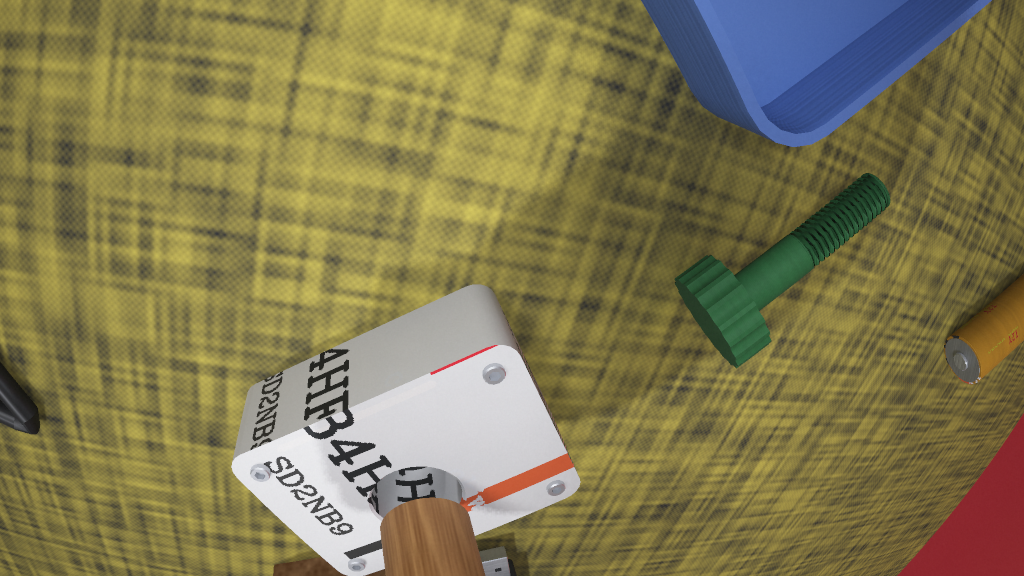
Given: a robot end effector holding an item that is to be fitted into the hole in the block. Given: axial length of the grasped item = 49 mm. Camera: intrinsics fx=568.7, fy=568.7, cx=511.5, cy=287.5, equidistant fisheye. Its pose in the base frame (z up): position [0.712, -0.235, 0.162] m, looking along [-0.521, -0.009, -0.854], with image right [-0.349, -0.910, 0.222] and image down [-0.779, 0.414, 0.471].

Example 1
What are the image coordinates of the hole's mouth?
[417, 499]
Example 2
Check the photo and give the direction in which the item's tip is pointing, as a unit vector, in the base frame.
[0.03, 0.02, -1.00]
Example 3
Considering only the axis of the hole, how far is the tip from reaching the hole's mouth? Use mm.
8.6 mm
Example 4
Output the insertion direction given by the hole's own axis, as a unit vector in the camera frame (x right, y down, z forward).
[-0.22, -0.47, 0.85]
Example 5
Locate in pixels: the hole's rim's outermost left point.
[371, 504]
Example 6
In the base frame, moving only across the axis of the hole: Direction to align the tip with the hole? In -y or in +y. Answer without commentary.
+y
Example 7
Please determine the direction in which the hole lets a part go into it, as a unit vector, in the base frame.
[0.00, 0.00, -1.00]
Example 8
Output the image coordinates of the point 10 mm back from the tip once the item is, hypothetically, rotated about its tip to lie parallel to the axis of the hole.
[432, 567]
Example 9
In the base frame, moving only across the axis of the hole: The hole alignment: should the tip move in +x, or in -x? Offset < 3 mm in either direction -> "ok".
ok
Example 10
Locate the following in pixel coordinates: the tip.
[425, 526]
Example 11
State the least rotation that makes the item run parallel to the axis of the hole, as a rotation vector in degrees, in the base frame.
[-1, 2, 0]
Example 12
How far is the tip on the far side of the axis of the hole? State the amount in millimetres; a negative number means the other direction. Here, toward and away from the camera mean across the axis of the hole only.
-1.7
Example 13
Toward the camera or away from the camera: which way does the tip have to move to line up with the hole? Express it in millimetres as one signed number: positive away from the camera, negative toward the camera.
1.7
